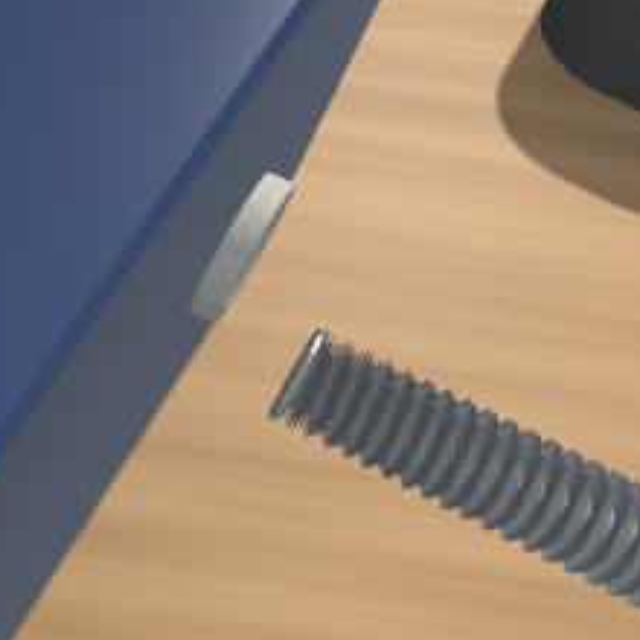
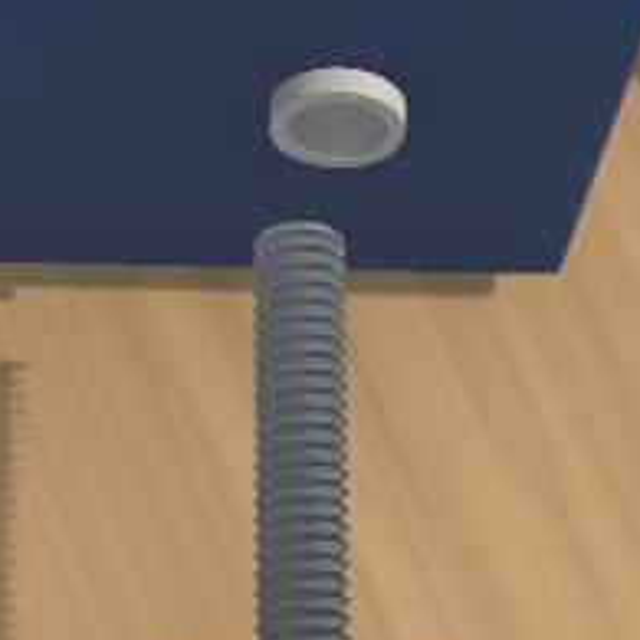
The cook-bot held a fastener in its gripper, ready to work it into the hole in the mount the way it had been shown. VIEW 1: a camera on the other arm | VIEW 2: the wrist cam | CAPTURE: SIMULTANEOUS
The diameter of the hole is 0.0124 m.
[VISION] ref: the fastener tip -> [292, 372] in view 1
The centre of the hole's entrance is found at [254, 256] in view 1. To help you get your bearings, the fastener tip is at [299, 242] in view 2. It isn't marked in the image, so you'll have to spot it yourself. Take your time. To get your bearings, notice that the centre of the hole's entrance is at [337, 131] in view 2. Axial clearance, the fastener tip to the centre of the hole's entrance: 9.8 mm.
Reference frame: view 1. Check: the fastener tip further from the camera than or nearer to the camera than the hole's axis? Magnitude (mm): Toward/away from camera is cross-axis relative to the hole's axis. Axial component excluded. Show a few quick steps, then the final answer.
View 1: tip at [292, 372], hole at [254, 256]
View 2: tip at [299, 242], hole at [337, 131]
Let g be the gap along the axis, d the offset away from view 1's camera, and s the offset downward in view 1
s ≈ 9.1 mm
In view 1 it looks 10.0 mm out along the axis: 1.0 g + 0.06 d = 10.0
In view 2 it looks -4.5 mm across the axis (right is positive): 0.58 d - 0.82 s = -4.5
Solving: g = 9.7 mm, d = 5.1 mm
Answer: Further, 5.1 mm

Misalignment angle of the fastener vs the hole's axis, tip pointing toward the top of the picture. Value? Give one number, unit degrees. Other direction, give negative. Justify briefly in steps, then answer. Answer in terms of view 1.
Tip at [292, 372]
30 mm back along its center line: [553, 503]
If it were straight, that would be at [550, 510]
The difference has a component of 7.7 px toward the top of the picture
At about 9.74 px/mm, that's 7.7 / 9.74 = 0.8 mm
Its rear end leans asin(0.8 / 30) = 2° that way, so its tip points toward the bottom of the picture
Answer: -2

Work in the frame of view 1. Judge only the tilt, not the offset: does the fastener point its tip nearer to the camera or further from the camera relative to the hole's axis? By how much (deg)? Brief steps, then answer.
If it were straight, the fastener would be seen about 91° from end-on
It's seen about 92° from end-on
Its rear end leans 92 - 91 = 1° further from the camera, so its tip points nearer to the camera
Answer: Nearer, 1 degree
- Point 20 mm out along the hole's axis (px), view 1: [429, 345]
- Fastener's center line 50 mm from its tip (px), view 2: [302, 623]
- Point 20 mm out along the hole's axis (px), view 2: [333, 284]
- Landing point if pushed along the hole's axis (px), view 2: [301, 171]
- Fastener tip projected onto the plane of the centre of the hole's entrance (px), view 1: [214, 330]

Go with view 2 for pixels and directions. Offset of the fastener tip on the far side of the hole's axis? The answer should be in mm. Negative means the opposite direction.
9.4

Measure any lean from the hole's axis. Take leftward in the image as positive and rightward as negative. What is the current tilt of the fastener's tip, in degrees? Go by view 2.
2°

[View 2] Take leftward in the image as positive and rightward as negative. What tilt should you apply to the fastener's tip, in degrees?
-2°
